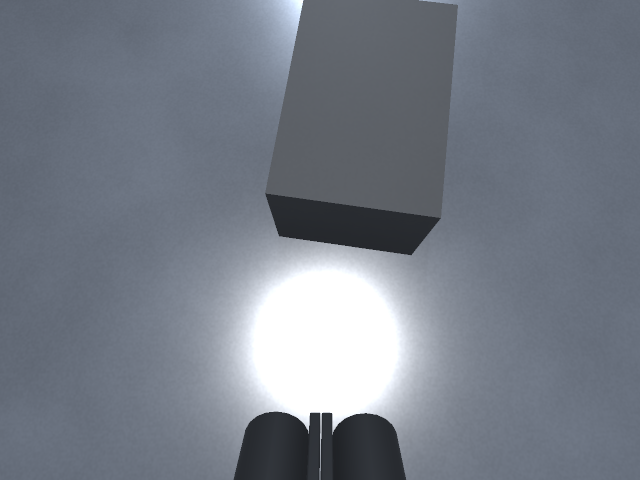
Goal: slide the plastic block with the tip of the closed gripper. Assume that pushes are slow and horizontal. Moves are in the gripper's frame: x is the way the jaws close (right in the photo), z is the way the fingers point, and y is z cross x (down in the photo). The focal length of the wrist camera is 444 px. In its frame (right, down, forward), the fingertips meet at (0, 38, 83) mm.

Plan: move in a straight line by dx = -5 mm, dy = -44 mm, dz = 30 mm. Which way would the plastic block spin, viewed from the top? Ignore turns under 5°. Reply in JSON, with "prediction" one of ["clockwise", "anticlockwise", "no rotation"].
{"prediction": "clockwise"}

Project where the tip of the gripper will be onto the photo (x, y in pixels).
(301, 182)

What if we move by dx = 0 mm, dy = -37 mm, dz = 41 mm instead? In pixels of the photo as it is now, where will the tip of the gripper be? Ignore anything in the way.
(324, 200)
